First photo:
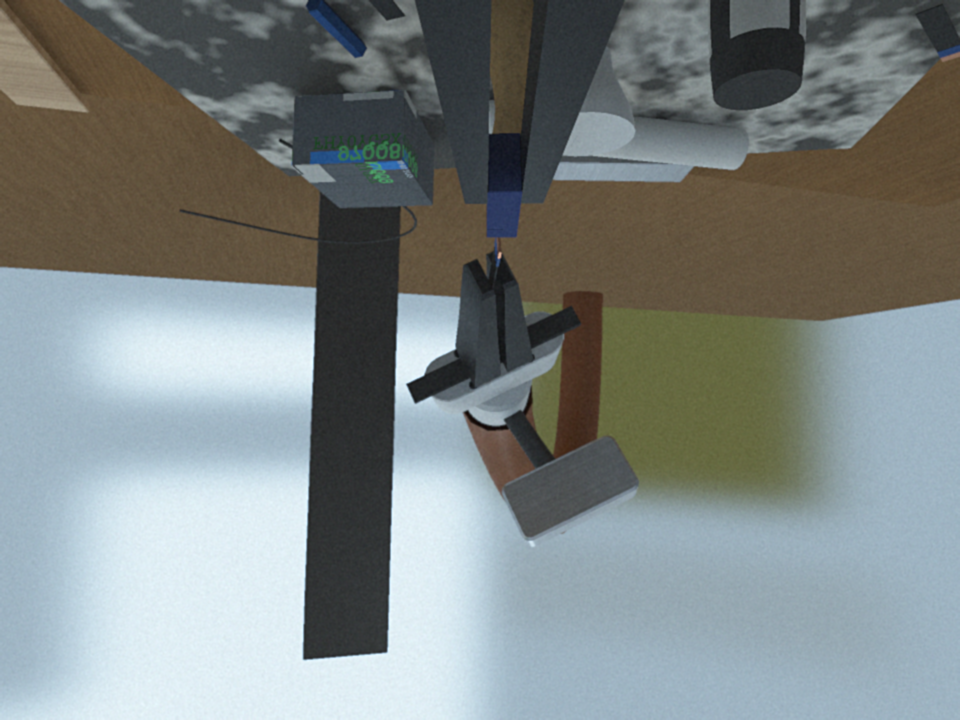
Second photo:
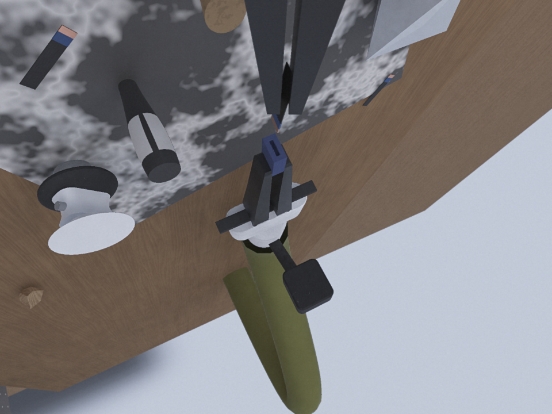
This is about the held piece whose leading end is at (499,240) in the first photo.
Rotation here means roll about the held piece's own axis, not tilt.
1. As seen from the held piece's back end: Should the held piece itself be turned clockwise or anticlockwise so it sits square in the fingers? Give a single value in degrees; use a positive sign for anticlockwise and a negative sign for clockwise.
-22
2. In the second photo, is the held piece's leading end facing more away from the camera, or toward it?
away
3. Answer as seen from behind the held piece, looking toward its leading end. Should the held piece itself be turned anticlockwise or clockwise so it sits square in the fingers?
clockwise
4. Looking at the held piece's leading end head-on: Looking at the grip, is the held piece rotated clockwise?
yes
